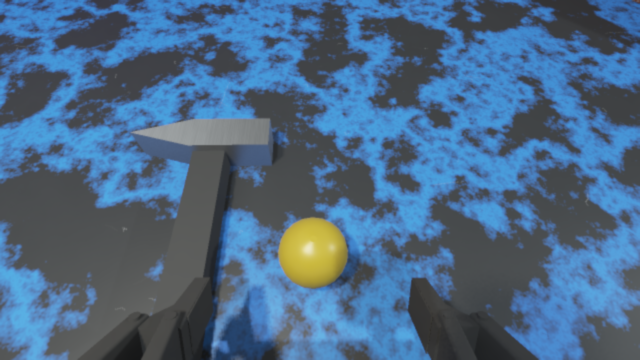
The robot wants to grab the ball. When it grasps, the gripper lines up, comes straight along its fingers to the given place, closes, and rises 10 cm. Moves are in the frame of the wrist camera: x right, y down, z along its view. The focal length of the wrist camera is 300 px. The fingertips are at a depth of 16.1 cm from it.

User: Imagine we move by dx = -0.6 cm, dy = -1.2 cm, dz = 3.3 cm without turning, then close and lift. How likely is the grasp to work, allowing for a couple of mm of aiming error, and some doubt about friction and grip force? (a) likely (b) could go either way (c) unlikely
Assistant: b

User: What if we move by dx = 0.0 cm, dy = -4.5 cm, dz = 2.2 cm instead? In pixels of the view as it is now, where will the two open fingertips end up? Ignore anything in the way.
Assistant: (224, 206) and (398, 207)

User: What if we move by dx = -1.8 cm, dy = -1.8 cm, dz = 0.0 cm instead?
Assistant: (177, 261) and (375, 261)

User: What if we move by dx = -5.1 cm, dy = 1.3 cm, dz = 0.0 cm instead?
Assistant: (116, 318) and (315, 318)

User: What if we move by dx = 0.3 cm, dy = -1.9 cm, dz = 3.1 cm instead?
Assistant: (234, 245) and (400, 246)

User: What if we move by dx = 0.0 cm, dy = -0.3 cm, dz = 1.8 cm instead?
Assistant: (223, 277) and (400, 277)

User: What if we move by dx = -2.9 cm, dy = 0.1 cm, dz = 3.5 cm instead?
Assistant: (187, 274) and (350, 274)

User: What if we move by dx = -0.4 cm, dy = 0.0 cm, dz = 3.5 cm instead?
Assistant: (226, 273) and (388, 273)

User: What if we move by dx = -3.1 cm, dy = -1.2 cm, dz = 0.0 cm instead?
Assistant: (154, 272) and (352, 272)
